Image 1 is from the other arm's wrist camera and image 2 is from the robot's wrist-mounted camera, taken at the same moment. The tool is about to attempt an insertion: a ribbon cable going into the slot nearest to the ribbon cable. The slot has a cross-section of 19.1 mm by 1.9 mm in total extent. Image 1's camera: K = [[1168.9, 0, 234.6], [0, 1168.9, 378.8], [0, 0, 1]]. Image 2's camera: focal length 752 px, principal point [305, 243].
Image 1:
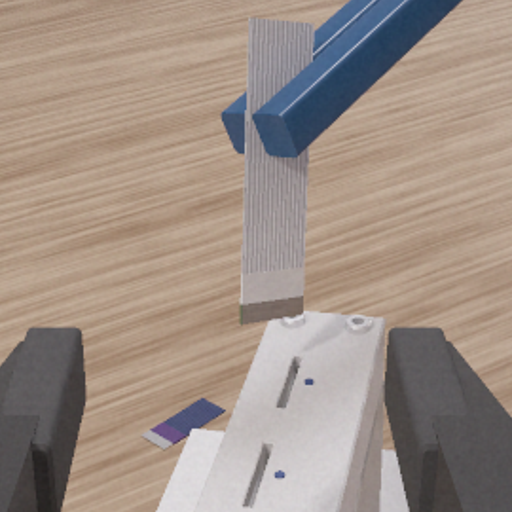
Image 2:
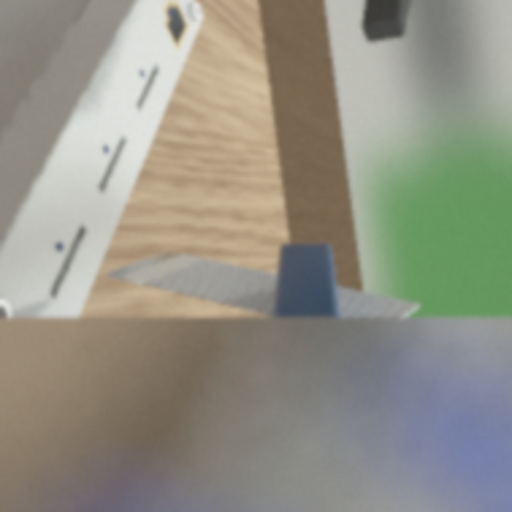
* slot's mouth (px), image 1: [289, 380]
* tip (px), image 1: [272, 319]
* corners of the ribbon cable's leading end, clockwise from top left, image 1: [240, 324], [300, 314], [302, 315], [242, 324]
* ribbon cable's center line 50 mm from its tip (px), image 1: [280, 62]
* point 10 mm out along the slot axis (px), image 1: [289, 340]
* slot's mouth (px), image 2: [69, 260]
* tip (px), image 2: [139, 262]
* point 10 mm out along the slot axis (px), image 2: [111, 253]
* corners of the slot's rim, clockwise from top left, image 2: [82, 224], [86, 230], [55, 299], [50, 292]
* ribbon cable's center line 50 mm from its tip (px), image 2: [355, 312]
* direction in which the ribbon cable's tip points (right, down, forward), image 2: [-0.84, -0.15, 0.52]
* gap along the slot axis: 14.5 mm
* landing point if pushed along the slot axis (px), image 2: [78, 271]
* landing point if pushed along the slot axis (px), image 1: [273, 378]

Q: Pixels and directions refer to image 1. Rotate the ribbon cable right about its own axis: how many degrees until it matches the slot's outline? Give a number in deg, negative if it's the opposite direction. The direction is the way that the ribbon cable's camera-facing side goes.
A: 32

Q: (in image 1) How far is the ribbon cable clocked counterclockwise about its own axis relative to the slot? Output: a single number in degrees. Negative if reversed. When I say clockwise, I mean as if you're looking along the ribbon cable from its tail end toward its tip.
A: -32

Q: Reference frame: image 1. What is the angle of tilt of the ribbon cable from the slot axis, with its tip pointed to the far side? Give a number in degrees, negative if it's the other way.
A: -21

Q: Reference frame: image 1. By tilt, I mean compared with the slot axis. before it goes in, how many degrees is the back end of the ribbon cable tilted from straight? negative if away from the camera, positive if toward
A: -21°

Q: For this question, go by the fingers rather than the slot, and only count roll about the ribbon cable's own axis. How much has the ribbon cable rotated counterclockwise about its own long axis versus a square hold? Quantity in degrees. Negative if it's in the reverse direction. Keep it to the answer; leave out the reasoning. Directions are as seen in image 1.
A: 0

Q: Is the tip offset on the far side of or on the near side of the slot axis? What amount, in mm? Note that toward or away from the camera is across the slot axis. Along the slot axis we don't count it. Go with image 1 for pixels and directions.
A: far side, 0.7 mm

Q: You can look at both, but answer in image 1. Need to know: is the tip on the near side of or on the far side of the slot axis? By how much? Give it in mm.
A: far side, 0.7 mm

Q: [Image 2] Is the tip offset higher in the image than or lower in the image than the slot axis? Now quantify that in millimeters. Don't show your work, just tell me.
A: lower, 2.6 mm

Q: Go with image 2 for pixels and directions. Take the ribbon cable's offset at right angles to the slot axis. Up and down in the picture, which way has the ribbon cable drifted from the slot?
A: Down

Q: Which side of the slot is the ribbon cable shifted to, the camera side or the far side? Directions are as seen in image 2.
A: The far side, 2.4 mm.

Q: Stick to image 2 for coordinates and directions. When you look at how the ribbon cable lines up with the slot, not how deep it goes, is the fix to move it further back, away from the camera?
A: No
